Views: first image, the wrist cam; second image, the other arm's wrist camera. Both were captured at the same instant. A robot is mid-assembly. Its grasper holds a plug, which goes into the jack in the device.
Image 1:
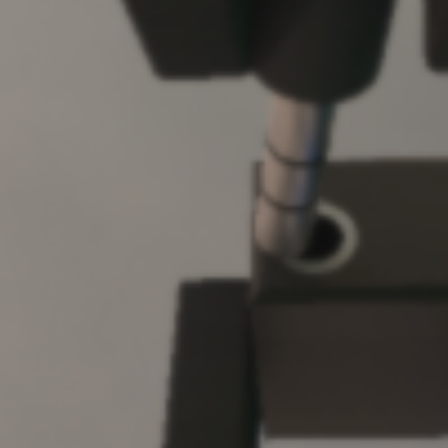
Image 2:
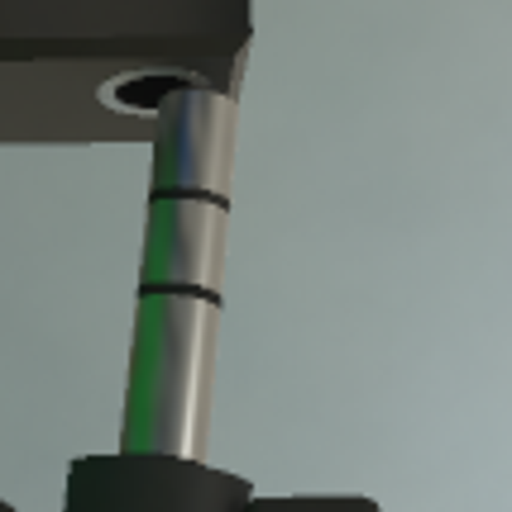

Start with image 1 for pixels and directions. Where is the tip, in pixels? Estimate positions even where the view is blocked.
(282,237)

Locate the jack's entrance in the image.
(314,237)

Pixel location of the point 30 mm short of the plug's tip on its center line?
(313,51)

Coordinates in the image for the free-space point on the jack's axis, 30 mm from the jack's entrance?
(305,50)

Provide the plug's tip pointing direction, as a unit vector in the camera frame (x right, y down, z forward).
[-0.10, 0.62, 0.78]

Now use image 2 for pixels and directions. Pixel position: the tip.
(200,95)

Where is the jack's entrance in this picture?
(156,92)

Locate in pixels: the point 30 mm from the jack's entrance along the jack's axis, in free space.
(171,474)

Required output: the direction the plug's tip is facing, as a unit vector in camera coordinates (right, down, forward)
[0.13, -0.91, 0.40]

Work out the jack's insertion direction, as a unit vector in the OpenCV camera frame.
[-0.01, -0.92, 0.40]

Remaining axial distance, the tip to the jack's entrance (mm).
0 mm

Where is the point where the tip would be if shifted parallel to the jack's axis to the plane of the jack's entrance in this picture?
(199,90)

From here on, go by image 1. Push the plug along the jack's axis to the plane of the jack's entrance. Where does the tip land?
(282,239)

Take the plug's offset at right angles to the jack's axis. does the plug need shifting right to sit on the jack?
yes

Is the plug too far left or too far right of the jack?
left

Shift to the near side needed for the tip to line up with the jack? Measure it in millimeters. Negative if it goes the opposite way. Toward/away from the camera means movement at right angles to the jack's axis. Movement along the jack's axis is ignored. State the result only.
0

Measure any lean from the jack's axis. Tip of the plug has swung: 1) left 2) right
1

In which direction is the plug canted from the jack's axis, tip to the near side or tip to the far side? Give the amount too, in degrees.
far side, 1 deg

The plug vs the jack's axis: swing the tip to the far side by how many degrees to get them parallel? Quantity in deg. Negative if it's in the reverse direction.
-1
